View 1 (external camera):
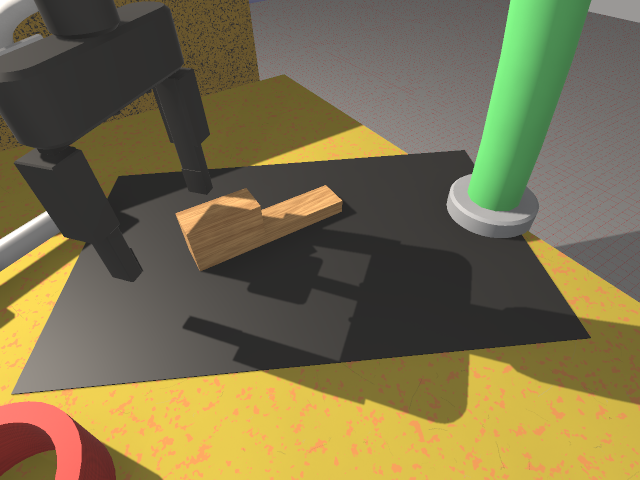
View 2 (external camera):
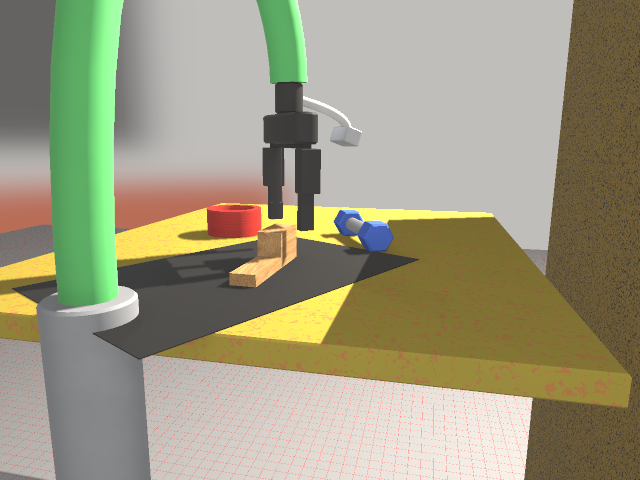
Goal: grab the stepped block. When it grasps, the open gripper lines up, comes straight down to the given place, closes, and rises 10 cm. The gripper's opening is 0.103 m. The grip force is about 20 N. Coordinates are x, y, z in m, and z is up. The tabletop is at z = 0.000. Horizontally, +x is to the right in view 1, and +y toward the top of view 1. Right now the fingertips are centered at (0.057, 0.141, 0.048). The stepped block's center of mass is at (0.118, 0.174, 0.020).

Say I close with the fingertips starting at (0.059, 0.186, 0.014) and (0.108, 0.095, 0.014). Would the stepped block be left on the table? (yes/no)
no
